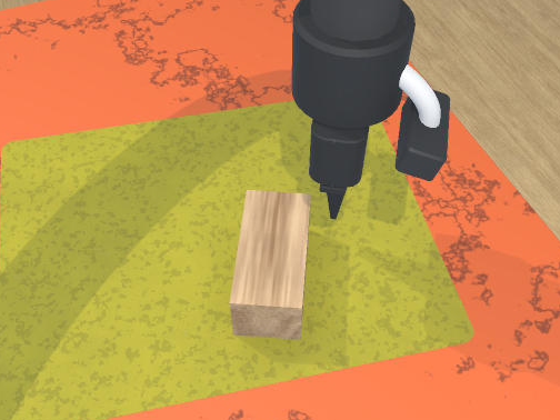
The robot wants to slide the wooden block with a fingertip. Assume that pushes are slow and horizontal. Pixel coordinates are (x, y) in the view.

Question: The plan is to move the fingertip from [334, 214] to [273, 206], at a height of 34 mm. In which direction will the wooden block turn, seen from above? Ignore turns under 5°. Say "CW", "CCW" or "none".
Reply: CCW
